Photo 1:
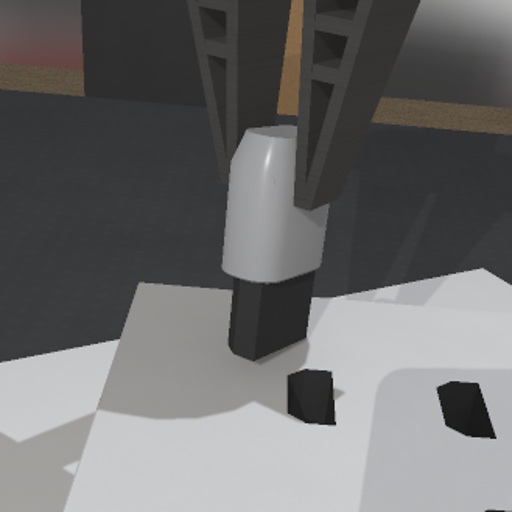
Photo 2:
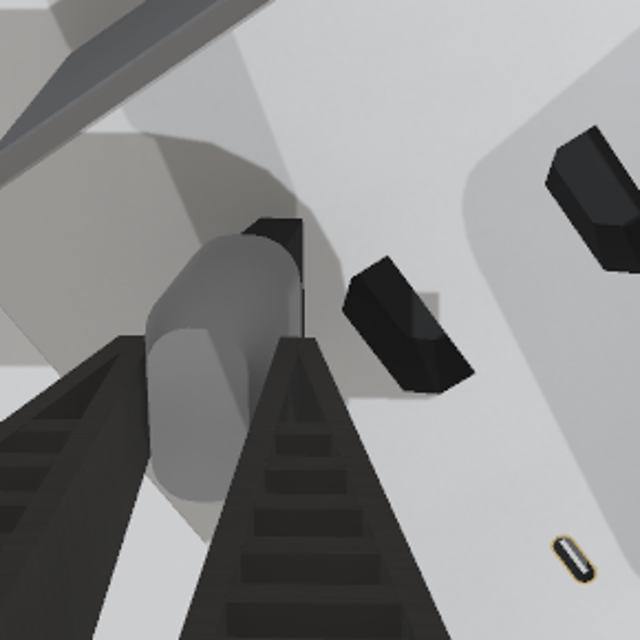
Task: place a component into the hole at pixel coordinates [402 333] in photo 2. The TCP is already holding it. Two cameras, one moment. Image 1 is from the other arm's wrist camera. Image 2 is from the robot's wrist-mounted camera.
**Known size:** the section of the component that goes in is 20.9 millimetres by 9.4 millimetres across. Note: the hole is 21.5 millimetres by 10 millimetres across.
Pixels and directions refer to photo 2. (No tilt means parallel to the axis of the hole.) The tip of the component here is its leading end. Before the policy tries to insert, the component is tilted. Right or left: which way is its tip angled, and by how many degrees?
Right, 4 degrees
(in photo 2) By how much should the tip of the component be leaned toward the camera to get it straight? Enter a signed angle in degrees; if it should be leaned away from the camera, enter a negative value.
7°
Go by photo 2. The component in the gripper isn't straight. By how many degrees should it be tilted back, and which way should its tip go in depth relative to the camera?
7°, tip toward the camera
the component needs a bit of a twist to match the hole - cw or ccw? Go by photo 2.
ccw
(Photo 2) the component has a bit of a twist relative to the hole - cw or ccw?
cw
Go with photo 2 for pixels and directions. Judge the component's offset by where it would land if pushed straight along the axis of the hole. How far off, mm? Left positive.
18.7 mm
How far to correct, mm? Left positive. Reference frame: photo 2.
-18.7 mm
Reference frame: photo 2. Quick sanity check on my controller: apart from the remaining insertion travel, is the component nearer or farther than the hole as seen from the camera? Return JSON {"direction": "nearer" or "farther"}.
{"direction": "nearer"}
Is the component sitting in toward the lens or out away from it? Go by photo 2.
in
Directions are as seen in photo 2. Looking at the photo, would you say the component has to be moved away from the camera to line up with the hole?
Yes
